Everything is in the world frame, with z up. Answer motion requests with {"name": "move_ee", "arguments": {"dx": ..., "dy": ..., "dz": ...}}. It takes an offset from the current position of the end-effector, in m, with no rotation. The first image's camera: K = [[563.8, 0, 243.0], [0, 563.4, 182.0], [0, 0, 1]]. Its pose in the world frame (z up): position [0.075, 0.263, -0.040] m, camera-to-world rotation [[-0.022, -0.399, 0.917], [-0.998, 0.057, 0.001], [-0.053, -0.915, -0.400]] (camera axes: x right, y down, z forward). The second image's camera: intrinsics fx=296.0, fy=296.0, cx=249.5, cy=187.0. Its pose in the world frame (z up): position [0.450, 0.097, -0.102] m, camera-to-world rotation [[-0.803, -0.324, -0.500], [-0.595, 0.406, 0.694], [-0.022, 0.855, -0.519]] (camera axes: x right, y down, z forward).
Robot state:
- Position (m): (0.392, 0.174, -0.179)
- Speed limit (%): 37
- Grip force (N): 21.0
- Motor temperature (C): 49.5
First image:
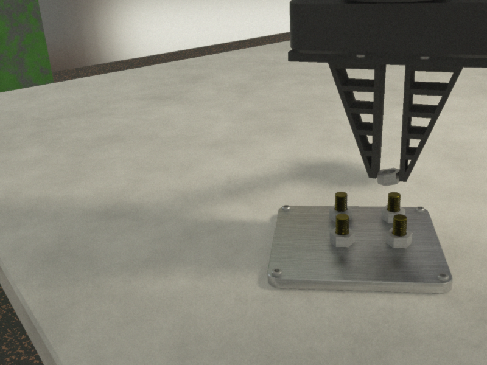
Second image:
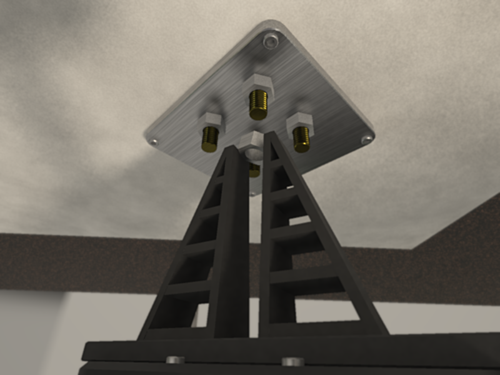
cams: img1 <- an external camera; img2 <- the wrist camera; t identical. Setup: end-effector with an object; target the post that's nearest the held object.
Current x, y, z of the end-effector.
(0.392, 0.174, -0.179)
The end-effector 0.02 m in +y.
{"name": "move_ee", "arguments": {"dx": 0.000, "dy": 0.020, "dz": 0.000}}
